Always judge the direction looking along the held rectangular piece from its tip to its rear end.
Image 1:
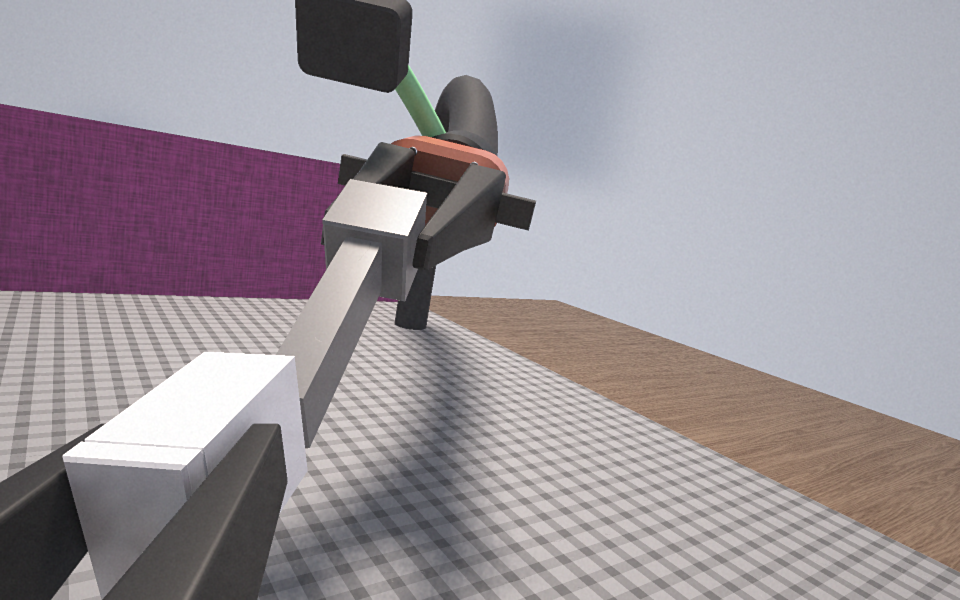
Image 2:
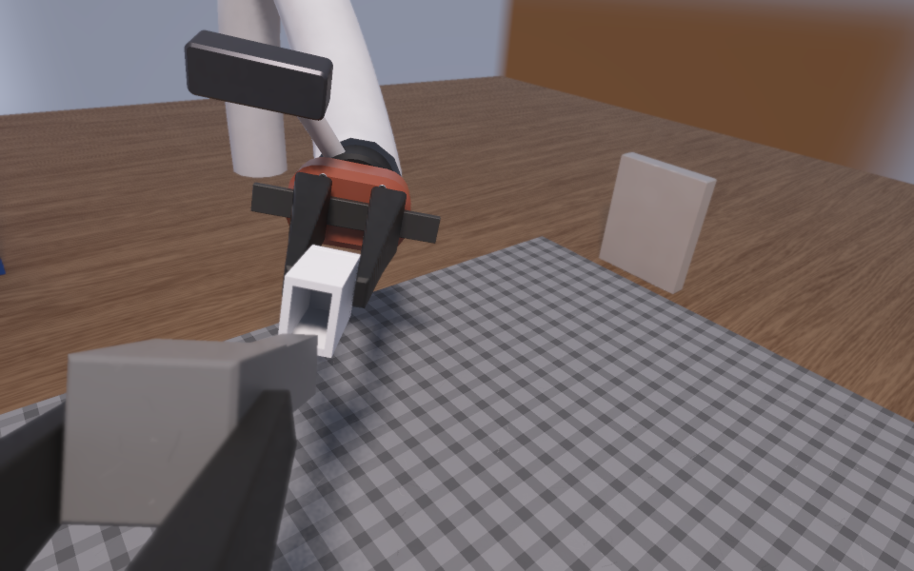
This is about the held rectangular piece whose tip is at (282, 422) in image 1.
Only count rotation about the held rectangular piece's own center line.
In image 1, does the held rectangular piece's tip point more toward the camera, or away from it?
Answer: toward

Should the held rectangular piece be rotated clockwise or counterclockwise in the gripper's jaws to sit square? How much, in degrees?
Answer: clockwise, 3°

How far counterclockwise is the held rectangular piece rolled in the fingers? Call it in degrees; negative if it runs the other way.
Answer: 3
